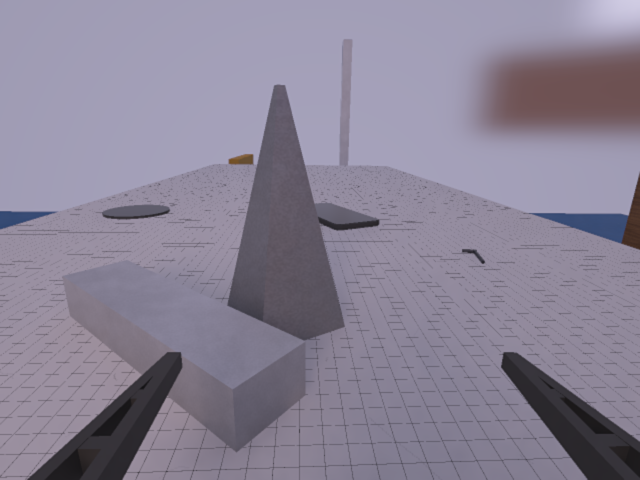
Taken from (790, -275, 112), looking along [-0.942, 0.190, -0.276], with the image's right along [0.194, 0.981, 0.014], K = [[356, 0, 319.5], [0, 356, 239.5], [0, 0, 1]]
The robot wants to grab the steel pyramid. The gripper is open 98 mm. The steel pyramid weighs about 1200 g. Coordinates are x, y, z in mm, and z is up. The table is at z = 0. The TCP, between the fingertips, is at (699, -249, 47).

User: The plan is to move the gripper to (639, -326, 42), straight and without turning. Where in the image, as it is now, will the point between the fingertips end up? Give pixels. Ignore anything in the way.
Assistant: (132, 305)

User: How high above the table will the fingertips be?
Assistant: 42 mm

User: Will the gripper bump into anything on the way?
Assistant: No

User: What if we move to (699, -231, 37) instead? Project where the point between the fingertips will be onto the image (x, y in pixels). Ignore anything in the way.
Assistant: (394, 380)

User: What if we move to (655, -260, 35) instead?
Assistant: (289, 323)

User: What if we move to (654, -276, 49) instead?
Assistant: (250, 296)
